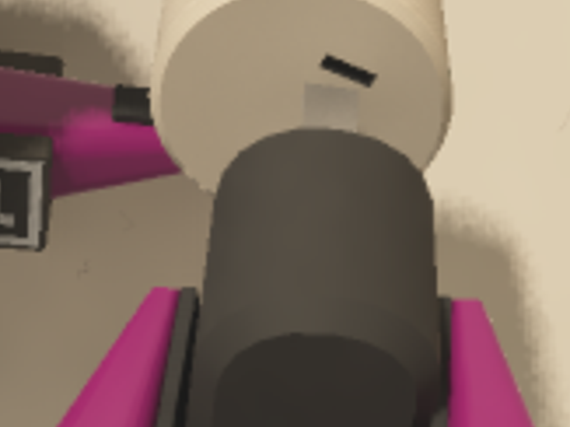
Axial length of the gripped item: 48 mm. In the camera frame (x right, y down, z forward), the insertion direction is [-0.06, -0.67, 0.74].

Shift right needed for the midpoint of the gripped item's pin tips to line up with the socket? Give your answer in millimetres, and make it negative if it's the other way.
0
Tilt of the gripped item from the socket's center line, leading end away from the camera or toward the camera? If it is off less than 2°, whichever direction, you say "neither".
neither
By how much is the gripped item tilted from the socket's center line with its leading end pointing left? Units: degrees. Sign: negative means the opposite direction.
-1
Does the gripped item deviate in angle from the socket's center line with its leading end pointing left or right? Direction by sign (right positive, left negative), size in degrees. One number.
+1
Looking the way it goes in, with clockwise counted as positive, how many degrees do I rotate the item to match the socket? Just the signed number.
+18
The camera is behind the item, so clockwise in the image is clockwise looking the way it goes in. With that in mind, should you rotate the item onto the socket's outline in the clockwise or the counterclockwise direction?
Rotate it in the clockwise direction.
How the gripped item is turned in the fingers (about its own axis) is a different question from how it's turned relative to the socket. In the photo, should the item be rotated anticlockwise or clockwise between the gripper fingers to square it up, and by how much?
It should be rotated 10° anticlockwise between the fingers.
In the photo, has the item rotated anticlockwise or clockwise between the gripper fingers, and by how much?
It has rotated 10° clockwise between the fingers.
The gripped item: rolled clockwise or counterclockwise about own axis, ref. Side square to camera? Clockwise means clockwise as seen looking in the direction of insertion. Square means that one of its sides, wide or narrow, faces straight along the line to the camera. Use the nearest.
Clockwise
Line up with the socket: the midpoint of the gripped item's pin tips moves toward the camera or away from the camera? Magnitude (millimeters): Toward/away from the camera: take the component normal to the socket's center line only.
Toward, 2 mm
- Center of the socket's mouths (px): (325, 110)
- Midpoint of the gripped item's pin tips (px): (323, 132)
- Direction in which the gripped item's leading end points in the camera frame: [-0.03, -0.68, 0.74]
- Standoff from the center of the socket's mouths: 2 mm
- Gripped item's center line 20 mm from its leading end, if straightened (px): (323, 239)
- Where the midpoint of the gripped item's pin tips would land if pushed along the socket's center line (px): (323, 122)
